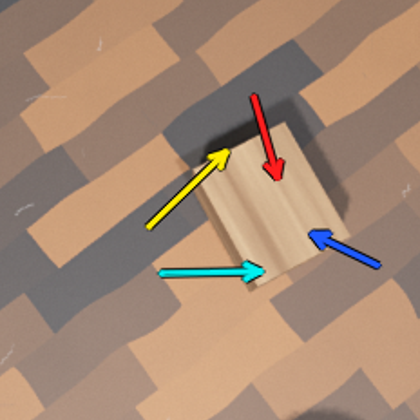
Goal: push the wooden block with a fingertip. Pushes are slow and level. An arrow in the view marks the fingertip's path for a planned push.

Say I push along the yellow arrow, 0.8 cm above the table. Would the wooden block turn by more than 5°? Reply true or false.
true
